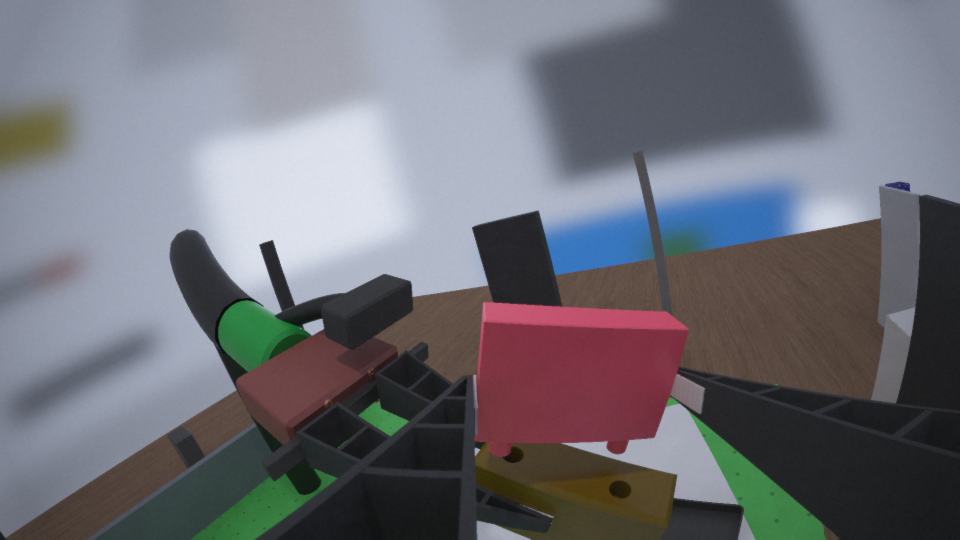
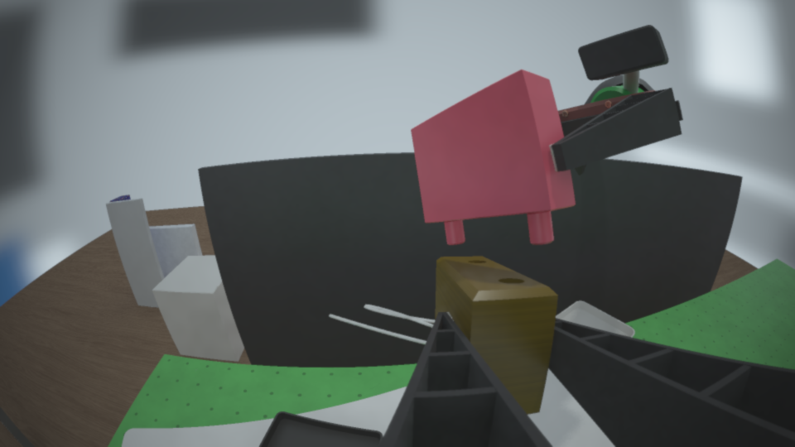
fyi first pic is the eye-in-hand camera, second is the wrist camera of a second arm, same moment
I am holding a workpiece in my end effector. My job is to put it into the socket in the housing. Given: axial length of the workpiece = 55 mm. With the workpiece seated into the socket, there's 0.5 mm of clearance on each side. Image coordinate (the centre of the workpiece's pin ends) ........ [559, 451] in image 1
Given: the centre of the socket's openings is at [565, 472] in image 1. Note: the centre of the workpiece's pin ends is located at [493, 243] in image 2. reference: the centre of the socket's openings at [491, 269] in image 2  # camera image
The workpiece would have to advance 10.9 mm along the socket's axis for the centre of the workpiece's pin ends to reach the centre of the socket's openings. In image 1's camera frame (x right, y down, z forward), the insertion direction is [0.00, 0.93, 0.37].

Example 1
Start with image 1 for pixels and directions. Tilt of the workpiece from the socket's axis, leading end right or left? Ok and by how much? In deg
Left, 1°
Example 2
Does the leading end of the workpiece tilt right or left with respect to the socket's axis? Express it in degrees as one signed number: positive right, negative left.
-1
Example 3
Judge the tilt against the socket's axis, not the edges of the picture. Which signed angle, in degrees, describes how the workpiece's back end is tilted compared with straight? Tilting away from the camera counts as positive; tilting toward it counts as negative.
+8°
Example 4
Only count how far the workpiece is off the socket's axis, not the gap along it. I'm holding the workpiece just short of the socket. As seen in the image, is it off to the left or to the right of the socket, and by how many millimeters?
To the left, 4 mm
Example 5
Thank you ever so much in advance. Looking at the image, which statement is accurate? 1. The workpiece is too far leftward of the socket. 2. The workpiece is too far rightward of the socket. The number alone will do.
1
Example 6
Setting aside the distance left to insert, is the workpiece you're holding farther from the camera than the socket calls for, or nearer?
Farther
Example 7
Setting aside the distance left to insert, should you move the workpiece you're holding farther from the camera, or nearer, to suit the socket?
Nearer
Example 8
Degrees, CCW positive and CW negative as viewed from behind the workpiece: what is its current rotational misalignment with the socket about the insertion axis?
29°
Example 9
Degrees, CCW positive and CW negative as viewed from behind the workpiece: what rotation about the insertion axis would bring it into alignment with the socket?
-29°
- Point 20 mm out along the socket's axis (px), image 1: [573, 439]
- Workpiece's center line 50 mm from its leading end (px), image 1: [586, 330]
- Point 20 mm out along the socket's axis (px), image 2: [492, 219]
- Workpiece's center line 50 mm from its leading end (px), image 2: [473, 116]
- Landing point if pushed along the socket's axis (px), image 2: [493, 271]
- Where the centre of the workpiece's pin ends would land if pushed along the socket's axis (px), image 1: [556, 468]
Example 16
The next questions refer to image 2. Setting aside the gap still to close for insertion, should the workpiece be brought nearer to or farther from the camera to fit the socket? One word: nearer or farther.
farther
